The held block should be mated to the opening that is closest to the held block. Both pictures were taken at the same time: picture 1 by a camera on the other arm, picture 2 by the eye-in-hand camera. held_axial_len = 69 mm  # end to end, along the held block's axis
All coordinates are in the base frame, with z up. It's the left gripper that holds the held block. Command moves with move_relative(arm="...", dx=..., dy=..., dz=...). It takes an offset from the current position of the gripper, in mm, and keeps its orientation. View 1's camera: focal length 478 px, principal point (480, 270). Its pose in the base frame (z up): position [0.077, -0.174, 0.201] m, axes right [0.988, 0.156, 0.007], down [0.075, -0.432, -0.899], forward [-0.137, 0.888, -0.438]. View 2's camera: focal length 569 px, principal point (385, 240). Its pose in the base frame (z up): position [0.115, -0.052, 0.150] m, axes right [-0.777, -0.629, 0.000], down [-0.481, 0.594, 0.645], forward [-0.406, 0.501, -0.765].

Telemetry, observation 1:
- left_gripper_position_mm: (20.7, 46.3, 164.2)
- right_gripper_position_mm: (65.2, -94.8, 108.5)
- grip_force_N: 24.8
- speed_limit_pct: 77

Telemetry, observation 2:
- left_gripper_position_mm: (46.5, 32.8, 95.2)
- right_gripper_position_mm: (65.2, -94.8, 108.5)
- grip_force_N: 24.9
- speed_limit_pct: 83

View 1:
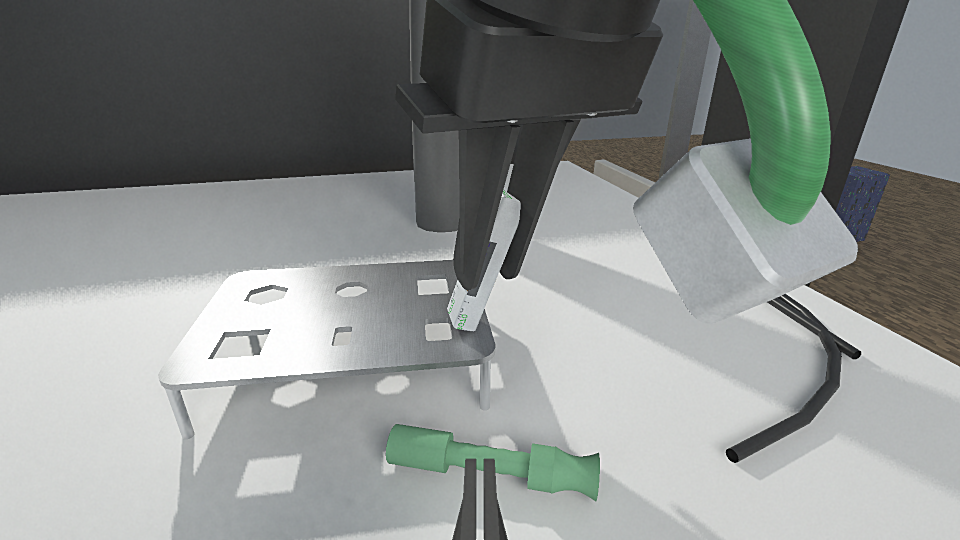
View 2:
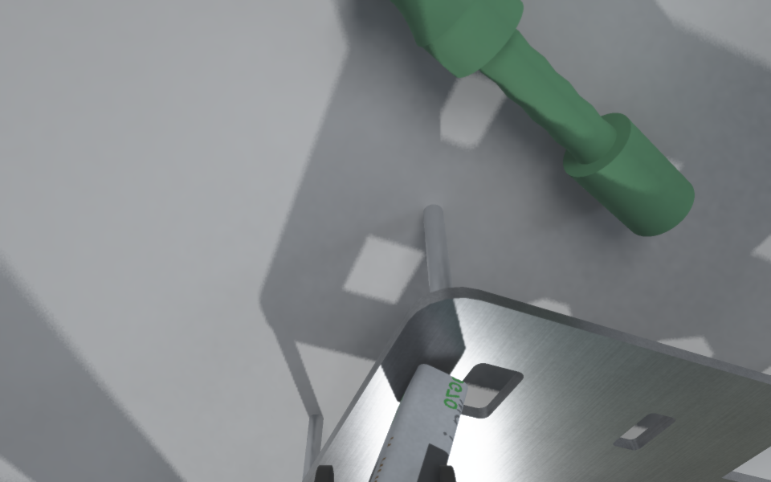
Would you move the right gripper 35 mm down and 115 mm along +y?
move_relative(arm="right", dx=0.0, dy=115.0, dz=-35.0)
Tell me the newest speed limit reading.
83%
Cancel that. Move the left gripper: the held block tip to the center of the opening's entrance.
move_relative(arm="left", dx=-10.2, dy=-6.5, dz=-2.1)
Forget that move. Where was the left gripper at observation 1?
(20.7, 46.3, 164.2)
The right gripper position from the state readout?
(65.2, -94.8, 108.5)
